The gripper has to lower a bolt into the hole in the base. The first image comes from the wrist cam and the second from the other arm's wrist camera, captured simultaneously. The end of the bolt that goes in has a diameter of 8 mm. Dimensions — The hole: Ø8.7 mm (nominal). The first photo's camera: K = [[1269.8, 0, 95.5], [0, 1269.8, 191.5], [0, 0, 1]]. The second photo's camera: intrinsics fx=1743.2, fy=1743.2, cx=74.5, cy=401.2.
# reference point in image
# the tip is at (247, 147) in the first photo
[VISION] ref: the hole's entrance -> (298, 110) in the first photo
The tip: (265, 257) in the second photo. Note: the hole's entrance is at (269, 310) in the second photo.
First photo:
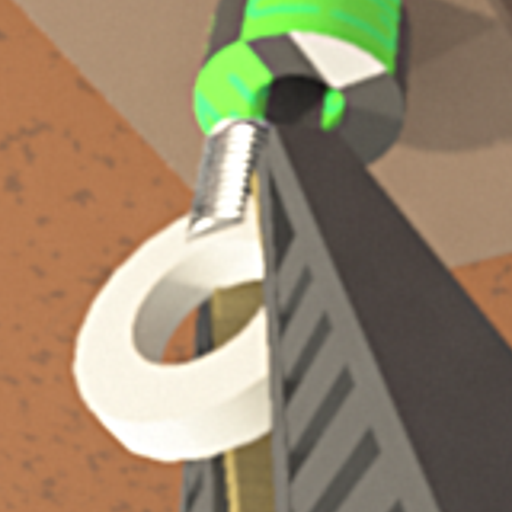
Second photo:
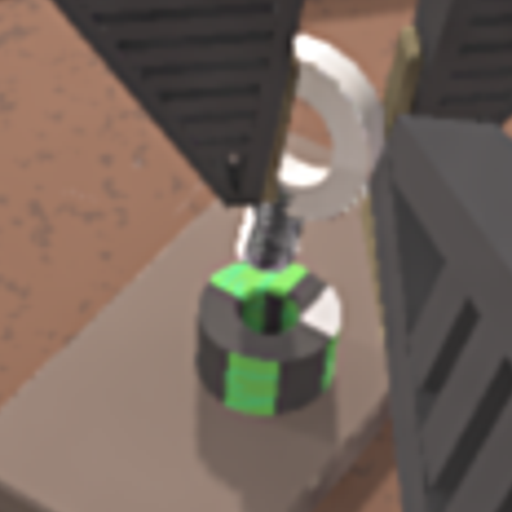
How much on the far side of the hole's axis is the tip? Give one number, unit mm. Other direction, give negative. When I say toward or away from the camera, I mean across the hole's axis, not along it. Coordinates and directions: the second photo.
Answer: 4
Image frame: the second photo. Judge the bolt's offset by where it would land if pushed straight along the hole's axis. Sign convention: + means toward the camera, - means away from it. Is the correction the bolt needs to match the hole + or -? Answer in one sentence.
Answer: The correction is +.
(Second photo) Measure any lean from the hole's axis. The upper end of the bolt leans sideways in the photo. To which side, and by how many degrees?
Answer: Right, 7.5°
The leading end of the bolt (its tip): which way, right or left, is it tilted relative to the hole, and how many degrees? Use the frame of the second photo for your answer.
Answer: Left, 7.5°
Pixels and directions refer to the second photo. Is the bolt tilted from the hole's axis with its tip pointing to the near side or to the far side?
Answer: Near side
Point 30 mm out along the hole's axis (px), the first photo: (257, 364)
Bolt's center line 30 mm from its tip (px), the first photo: (202, 388)
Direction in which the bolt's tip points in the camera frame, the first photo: [0.20, -0.66, 0.73]
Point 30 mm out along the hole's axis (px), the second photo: (284, 147)
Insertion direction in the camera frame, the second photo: [0.01, 0.67, 0.74]
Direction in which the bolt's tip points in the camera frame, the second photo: [-0.12, 0.68, 0.72]
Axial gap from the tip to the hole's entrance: 6 mm
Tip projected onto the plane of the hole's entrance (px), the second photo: (263, 289)
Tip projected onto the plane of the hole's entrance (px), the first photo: (256, 99)
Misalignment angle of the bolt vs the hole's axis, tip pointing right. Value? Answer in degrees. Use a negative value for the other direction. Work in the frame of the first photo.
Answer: -0.5
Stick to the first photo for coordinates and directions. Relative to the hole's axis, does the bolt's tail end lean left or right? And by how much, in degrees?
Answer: Right, 0.5°
